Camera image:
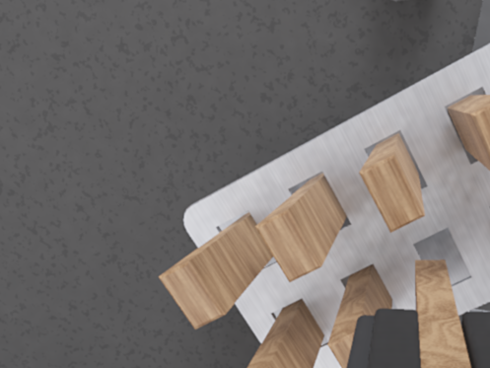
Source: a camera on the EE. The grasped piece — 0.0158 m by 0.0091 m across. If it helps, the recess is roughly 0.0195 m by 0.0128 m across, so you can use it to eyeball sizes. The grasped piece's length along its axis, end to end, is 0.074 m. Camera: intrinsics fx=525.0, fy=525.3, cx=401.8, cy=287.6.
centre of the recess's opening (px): (442, 260)
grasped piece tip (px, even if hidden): (429, 283)
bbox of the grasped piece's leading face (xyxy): [417, 261, 442, 305]
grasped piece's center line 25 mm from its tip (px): (433, 315)
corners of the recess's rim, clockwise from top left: (412, 244), (447, 227), (472, 277), (438, 293)
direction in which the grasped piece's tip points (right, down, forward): [0.01, -0.34, 0.94]
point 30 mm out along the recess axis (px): (449, 291)
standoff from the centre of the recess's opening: 0.0172 m
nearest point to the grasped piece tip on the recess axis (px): (446, 277)
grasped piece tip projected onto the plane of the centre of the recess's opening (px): (427, 266)
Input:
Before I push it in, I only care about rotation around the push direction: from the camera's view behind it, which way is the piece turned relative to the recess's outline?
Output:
Clockwise
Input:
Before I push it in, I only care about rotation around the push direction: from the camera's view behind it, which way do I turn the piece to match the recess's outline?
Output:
Counterclockwise
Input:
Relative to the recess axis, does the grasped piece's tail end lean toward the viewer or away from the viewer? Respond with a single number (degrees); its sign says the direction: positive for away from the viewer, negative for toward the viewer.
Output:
0
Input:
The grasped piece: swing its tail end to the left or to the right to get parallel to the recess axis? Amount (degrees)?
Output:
0°
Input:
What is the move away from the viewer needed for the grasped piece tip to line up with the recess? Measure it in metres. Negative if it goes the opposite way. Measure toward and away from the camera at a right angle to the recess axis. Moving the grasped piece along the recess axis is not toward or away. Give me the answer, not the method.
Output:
-0.0011
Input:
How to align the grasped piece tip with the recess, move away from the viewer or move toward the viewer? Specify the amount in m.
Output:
0.0011 m toward
